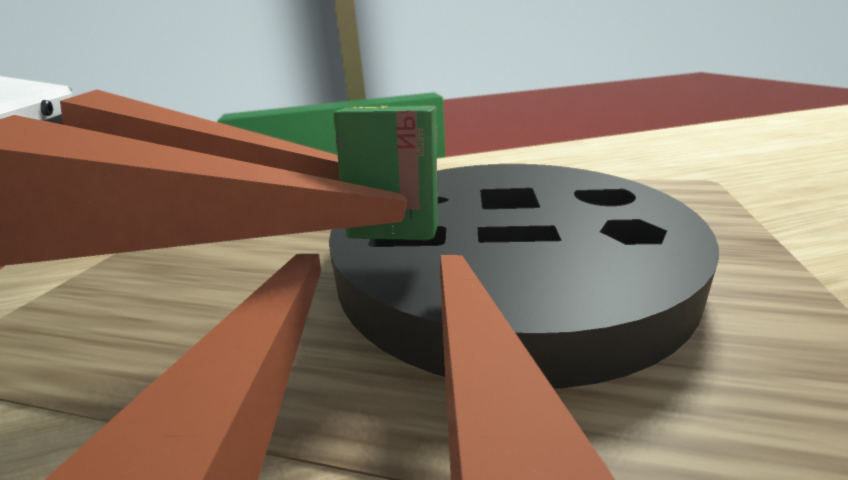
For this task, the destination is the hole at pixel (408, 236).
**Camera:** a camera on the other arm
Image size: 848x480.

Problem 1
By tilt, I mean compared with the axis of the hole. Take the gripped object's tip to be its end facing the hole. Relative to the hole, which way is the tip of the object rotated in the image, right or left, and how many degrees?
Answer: Left, 3 degrees
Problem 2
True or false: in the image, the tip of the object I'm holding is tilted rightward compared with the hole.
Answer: False
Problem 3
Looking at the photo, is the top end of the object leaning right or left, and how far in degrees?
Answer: Right, 3°
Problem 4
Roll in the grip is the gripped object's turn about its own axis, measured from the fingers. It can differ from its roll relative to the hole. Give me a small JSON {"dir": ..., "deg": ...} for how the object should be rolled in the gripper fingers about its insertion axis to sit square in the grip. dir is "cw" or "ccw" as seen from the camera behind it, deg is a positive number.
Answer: {"dir": "ccw", "deg": 23}
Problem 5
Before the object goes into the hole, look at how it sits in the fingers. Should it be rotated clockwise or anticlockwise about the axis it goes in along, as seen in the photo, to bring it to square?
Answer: It should be rotated anticlockwise.
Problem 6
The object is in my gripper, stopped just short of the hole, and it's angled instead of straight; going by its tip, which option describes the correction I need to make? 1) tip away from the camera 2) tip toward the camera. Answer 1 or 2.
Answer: 1
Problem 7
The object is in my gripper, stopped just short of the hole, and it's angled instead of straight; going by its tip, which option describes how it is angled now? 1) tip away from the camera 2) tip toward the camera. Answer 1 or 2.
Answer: 2
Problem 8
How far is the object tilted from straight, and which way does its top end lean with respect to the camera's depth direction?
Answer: 5 degrees, top end away from the camera
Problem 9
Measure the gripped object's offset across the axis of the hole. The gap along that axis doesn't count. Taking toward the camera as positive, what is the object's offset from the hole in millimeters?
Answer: 23.4 mm
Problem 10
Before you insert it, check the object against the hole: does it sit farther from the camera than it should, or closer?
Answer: Closer
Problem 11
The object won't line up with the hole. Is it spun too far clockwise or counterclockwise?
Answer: It's spun 3° too far clockwise.
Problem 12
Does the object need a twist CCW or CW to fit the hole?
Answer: It needs a 3° twist CCW.
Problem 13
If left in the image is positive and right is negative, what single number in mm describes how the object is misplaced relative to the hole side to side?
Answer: +6.2 mm
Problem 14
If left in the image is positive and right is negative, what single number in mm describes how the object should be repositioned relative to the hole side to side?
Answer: -6.2 mm
